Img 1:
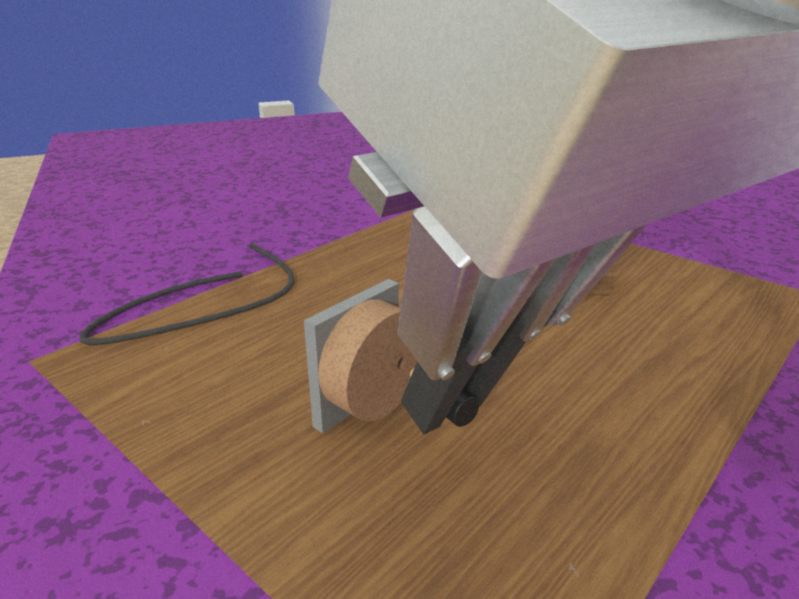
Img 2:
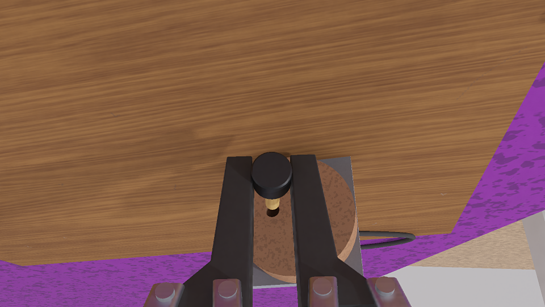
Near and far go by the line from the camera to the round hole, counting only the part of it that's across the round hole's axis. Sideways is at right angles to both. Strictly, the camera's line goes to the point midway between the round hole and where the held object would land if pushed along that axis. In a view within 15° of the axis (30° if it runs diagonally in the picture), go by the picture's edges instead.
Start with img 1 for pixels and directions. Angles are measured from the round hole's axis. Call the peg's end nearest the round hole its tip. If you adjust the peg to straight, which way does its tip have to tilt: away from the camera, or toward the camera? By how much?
Toward the camera, 9 degrees
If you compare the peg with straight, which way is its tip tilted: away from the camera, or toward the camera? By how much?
Away from the camera, 9 degrees
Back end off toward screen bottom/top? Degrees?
Toward screen bottom, 8°
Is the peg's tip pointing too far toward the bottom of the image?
No
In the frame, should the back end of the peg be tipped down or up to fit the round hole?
up
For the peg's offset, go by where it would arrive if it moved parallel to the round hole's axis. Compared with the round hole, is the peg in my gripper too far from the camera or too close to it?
It's too close to the camera.
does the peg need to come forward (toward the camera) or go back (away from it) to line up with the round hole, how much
back, 1.6 mm
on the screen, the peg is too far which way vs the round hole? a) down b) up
a
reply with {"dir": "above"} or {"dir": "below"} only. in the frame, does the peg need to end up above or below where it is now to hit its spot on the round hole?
{"dir": "above"}
